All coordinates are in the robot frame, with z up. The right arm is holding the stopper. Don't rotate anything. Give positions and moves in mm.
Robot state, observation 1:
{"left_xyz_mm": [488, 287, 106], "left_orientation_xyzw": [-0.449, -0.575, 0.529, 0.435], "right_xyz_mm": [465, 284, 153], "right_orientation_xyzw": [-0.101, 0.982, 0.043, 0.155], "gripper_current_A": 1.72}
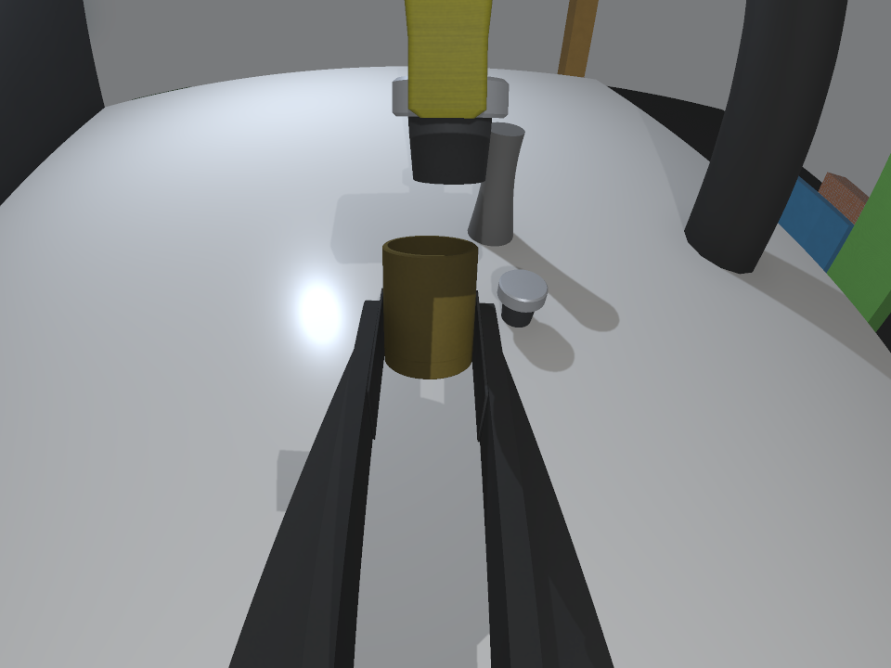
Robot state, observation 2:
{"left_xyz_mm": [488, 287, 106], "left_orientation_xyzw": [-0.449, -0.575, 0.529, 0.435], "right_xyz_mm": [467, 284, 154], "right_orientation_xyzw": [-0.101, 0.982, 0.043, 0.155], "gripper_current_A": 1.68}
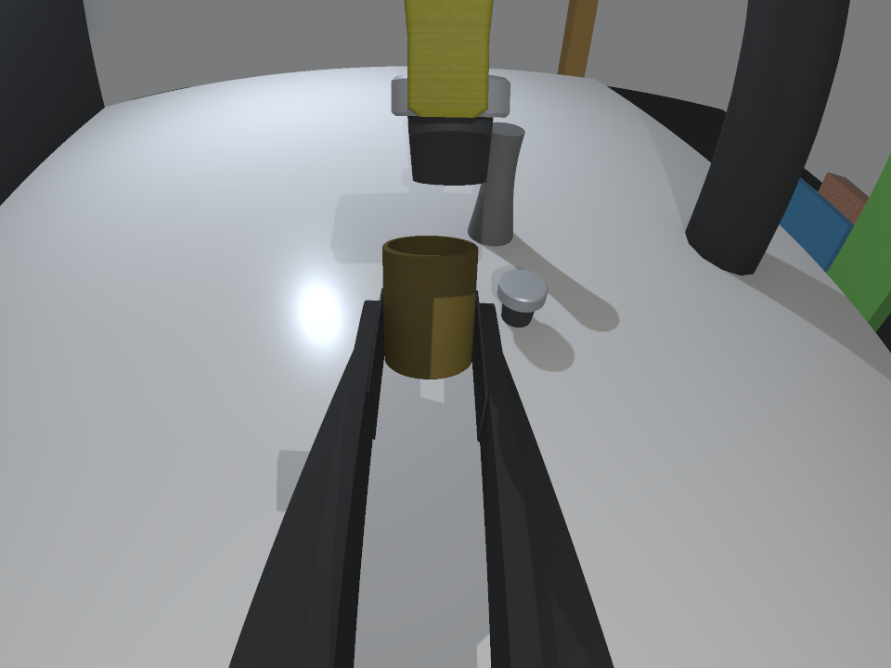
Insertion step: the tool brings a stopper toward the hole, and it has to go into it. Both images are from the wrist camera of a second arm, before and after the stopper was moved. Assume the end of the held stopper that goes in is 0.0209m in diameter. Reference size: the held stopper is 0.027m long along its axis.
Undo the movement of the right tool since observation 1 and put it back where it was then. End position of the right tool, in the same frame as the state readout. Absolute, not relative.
[465, 284, 153]
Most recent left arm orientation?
[-0.449, -0.575, 0.529, 0.435]
